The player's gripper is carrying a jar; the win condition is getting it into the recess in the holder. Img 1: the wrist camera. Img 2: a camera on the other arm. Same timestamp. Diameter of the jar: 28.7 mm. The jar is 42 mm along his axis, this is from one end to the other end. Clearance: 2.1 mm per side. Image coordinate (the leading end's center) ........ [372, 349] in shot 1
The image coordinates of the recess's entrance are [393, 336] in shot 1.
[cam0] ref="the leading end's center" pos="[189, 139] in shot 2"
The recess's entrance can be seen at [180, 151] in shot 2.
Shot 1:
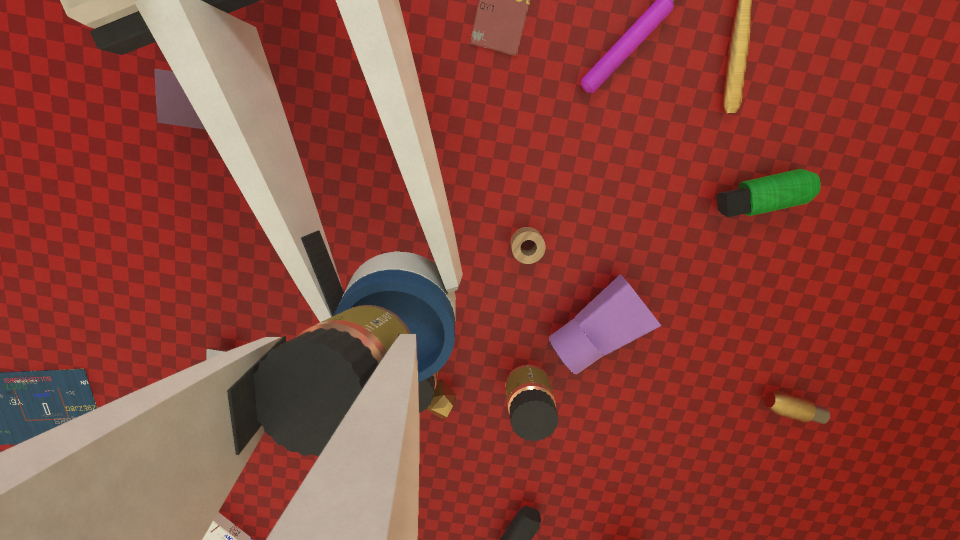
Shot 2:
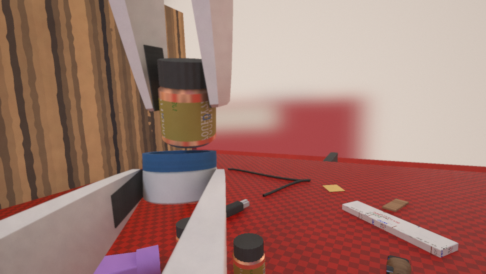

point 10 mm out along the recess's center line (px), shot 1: [389, 354]
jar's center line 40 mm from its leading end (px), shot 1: [310, 396]
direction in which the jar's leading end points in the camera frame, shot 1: [0.14, -0.11, 0.98]
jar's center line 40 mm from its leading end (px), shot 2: [186, 63]
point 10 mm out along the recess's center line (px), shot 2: [180, 133]
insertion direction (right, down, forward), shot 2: [0.02, 1.00, 0.00]
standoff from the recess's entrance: 6.8 mm
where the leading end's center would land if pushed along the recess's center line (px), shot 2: [190, 151]
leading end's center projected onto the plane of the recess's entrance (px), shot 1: [375, 337]
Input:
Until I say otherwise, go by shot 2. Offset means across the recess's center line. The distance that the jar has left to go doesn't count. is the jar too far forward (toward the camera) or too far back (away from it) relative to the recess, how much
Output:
too far forward, 2.7 mm
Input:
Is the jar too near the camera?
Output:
Yes
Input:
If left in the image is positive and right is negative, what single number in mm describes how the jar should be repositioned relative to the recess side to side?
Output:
+5.0 mm
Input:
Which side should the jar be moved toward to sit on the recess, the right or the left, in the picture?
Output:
left
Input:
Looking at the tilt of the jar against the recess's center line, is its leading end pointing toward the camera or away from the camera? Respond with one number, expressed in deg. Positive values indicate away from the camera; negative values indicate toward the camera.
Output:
21.1
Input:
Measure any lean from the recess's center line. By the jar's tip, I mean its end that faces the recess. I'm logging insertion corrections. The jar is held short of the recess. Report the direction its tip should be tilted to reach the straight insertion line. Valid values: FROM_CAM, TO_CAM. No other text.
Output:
TO_CAM
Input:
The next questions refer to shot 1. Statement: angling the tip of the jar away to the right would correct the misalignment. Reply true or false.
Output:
false
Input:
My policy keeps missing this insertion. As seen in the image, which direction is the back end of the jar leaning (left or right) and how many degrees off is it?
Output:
Left, 14.6 degrees
